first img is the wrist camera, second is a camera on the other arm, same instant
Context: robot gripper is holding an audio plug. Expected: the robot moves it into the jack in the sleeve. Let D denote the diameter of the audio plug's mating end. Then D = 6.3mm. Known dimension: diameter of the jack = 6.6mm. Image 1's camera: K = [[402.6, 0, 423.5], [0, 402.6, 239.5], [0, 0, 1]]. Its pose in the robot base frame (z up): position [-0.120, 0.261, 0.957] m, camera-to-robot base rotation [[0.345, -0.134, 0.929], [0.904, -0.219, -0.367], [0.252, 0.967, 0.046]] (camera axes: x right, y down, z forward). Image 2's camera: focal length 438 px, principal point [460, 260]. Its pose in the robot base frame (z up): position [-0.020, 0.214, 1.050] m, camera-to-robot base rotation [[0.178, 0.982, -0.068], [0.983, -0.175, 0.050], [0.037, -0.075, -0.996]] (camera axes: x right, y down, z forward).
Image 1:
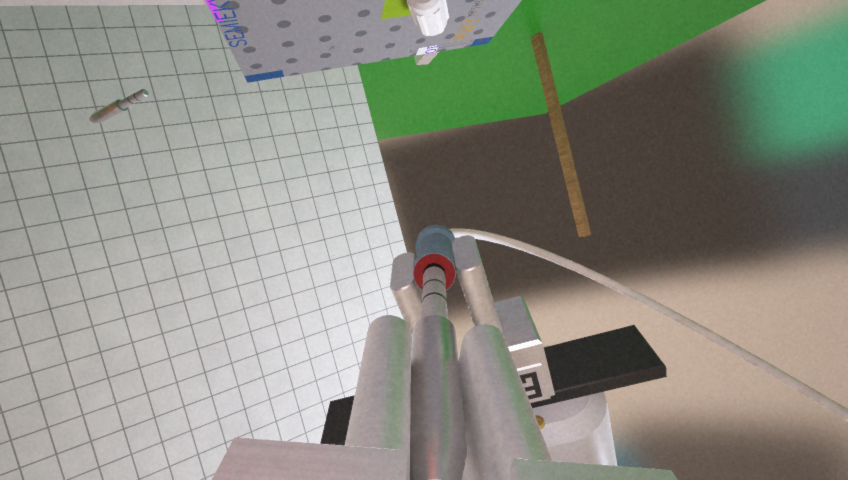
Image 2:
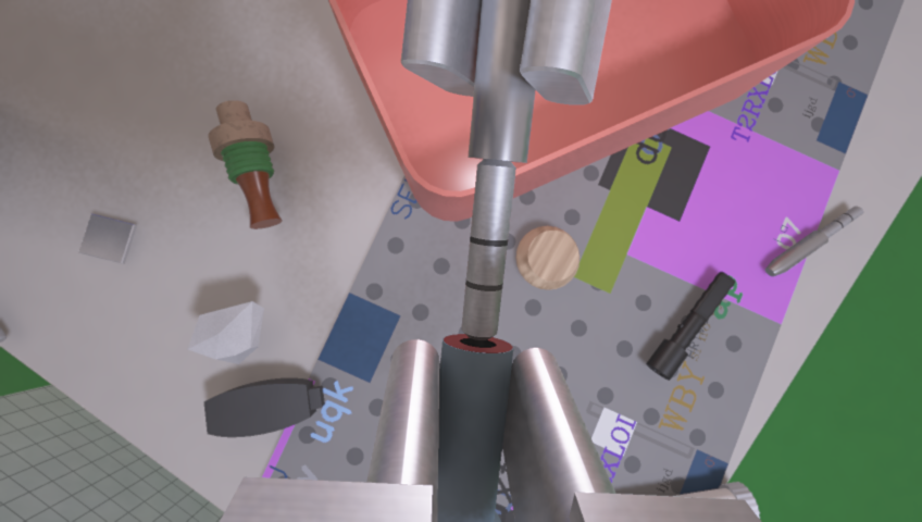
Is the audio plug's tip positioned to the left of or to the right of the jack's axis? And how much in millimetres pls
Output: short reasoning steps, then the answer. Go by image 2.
Leading end at [478, 335], jack at [478, 343]
Gap along the axis ≈ 1.4 mm
Pushed straight in, it lands at [478, 343]
Its miss has a component of 0.0 px to the left
Scale that way ≈ 5.71 px/mm
Offset = 0.0 / 5.71 = 0.0 mm
Answer: 0.0 mm
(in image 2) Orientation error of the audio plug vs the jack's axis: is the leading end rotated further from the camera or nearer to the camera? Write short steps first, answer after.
Leading end at [478, 335]
50 mm back along its center line: [511, 24]
If it were straight, that would be at [510, 42]
The difference has a component of 21.0 px nearer to the camera
At about 2.88 px/mm, that's 21.0 / 2.88 = 7.3 mm
Its back end leans asin(7.3 / 50) = 8° that way, so its leading end points further from the camera
Answer: further
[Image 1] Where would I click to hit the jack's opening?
[434, 273]
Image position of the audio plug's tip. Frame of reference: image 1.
[434, 275]
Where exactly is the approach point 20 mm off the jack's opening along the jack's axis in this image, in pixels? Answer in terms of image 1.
[432, 297]
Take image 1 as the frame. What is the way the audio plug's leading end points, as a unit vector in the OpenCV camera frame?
[0.02, -0.35, 0.94]
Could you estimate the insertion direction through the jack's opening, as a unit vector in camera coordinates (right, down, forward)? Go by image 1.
[0.05, -0.21, 0.98]
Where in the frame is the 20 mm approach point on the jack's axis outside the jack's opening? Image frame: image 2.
[490, 229]
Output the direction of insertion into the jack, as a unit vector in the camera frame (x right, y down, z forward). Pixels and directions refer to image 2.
[-0.10, 0.99, 0.07]
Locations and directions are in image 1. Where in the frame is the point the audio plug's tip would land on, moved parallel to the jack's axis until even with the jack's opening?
[434, 273]
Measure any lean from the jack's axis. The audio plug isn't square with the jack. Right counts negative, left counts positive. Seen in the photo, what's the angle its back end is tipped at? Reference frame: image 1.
-2°
